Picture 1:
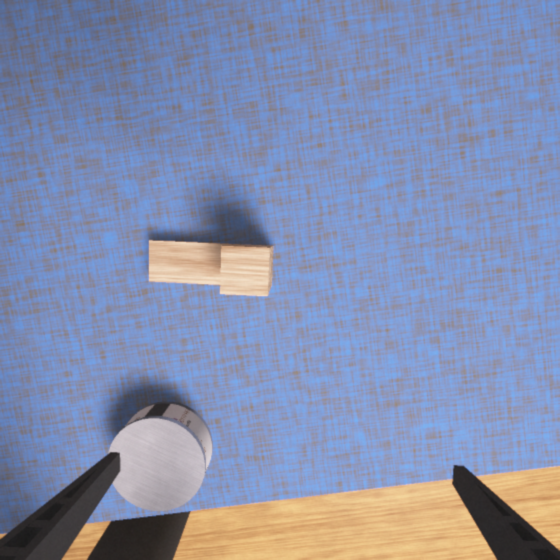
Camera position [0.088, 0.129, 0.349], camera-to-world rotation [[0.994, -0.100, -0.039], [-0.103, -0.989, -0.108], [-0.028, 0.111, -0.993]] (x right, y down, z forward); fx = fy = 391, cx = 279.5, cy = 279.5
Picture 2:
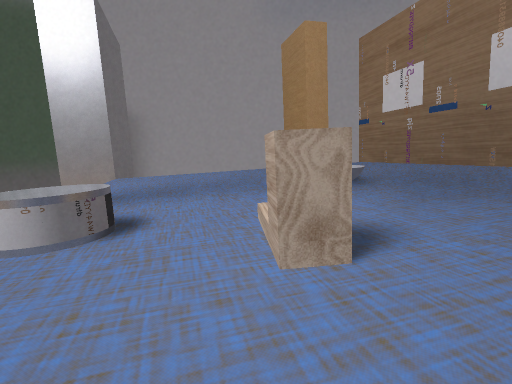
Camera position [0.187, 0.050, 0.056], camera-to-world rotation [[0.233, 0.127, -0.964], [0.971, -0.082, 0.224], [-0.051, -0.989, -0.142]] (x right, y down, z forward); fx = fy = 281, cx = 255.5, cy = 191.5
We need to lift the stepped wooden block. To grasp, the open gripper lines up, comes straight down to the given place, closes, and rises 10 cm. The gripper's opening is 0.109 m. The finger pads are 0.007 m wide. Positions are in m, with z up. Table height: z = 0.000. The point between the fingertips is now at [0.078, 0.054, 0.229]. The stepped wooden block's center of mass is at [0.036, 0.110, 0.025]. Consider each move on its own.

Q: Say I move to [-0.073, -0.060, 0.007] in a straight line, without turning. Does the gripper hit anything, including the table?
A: Yes

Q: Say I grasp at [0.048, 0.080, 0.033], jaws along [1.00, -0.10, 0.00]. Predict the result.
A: The fingers miss it, and close on air.

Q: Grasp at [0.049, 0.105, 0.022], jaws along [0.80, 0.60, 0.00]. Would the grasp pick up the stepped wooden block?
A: Yes

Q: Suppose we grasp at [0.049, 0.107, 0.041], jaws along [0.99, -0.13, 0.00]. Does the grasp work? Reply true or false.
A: true

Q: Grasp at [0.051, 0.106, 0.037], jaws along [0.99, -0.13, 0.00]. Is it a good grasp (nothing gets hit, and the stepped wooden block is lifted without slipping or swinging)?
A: Yes

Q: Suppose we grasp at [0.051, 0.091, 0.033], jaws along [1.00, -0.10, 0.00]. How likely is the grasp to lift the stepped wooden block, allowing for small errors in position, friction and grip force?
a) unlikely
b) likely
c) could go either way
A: b
